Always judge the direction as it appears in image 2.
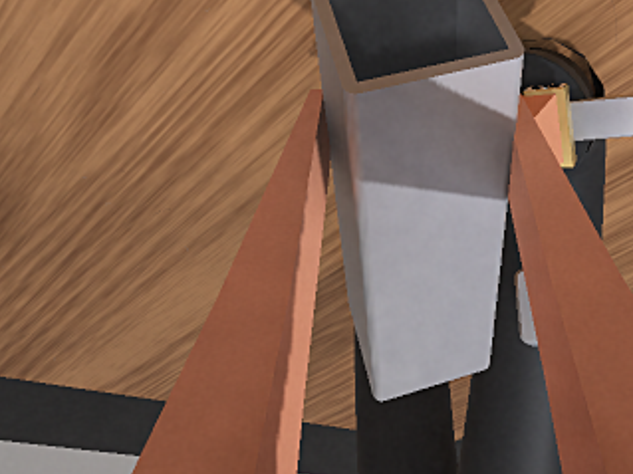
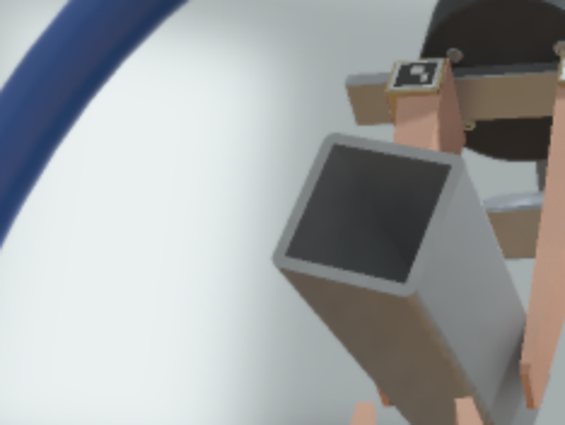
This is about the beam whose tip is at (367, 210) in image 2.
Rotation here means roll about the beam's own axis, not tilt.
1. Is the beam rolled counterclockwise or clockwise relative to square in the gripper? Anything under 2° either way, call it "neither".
Clockwise
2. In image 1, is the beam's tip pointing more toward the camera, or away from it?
Away
